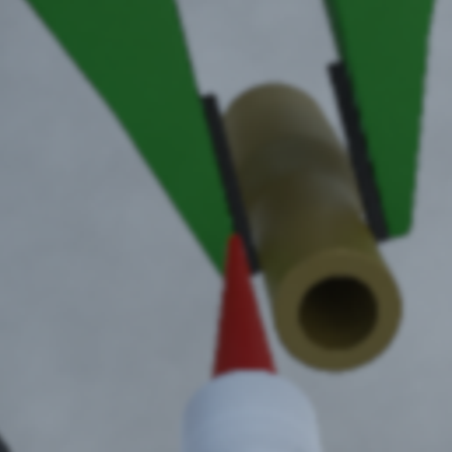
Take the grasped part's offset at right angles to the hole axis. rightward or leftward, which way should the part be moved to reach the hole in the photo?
rightward
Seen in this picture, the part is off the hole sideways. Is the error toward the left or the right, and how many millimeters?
Toward the left, 9.7 mm
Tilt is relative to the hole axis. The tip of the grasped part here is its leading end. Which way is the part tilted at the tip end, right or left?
Right
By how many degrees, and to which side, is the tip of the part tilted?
4° to the right
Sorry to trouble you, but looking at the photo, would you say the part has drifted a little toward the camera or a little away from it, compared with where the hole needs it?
toward
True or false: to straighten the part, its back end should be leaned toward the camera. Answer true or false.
true
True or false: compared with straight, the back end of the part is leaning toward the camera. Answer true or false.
false
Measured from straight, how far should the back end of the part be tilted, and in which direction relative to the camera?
9°, toward the camera
